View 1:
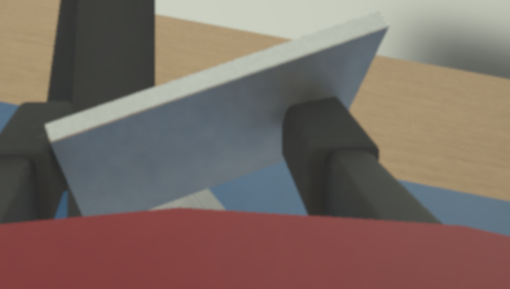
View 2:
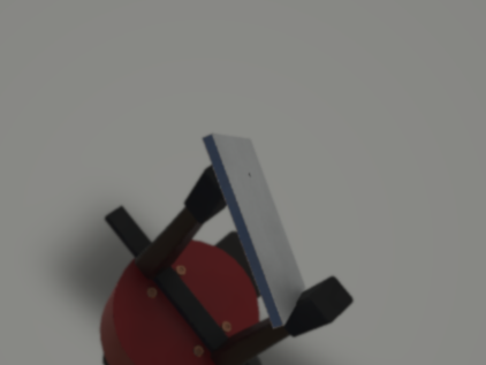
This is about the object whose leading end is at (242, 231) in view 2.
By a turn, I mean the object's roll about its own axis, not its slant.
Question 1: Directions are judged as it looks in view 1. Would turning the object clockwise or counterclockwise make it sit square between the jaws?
clockwise
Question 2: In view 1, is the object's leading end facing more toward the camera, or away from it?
away
